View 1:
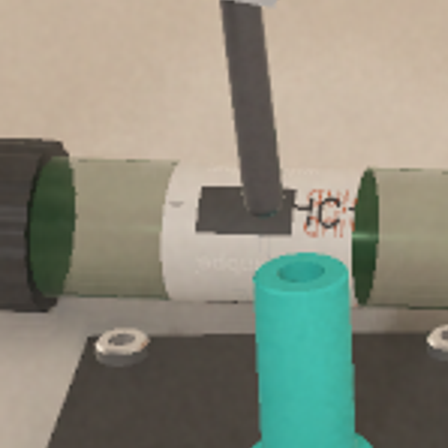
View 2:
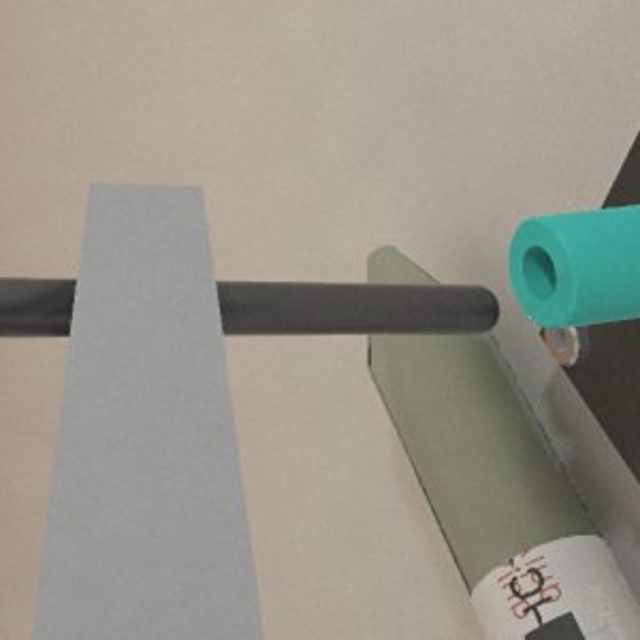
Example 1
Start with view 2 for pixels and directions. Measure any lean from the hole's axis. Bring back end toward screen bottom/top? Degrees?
Toward screen bottom, 5.9°

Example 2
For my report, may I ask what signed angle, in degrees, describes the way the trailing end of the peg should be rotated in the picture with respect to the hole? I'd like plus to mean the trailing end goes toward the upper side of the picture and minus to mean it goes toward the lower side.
-5.9°

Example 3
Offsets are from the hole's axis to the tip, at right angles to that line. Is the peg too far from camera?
No

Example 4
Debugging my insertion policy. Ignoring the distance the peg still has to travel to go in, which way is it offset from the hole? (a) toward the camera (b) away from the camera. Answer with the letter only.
a

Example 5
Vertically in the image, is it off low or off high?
Low

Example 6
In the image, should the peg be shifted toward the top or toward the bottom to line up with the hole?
Toward the top

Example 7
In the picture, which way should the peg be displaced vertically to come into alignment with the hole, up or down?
Up

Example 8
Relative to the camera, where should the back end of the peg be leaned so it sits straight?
Away from the camera

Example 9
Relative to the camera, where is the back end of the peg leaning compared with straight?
Toward the camera

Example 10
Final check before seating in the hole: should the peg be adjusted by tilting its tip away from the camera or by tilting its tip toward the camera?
It should be adjusted by tilting its tip 10.0° toward the camera.
